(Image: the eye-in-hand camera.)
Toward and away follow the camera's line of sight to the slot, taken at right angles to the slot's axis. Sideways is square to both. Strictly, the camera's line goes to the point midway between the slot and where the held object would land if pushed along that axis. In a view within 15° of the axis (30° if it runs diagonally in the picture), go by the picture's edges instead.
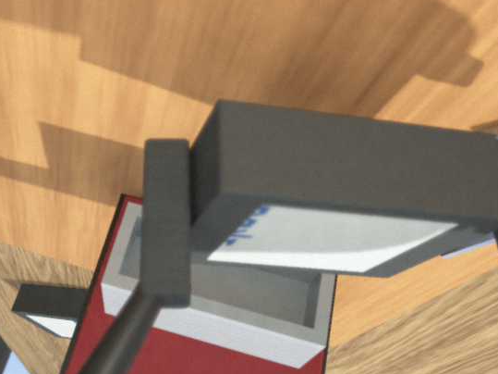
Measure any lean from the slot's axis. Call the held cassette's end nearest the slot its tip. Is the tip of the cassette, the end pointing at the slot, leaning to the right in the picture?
No
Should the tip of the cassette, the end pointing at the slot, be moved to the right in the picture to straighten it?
Yes
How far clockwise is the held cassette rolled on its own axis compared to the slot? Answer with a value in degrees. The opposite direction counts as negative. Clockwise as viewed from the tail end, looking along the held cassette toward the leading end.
-14.5
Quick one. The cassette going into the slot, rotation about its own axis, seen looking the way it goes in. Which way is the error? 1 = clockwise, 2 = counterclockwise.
2
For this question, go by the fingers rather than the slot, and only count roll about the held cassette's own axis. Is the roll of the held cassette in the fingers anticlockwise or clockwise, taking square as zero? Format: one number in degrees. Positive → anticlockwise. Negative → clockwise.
-0.7
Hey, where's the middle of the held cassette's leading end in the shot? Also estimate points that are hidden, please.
[277, 234]
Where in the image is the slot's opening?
[221, 270]
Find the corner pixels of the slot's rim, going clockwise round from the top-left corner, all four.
[136, 216], [323, 266], [314, 329], [118, 273]
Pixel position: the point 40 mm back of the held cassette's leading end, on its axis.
[350, 175]
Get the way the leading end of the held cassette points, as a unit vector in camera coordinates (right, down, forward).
[-0.21, 0.43, 0.88]
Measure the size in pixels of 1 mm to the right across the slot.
3.3
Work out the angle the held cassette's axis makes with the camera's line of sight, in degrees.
27.9°
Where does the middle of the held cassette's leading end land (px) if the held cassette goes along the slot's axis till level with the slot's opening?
[254, 276]
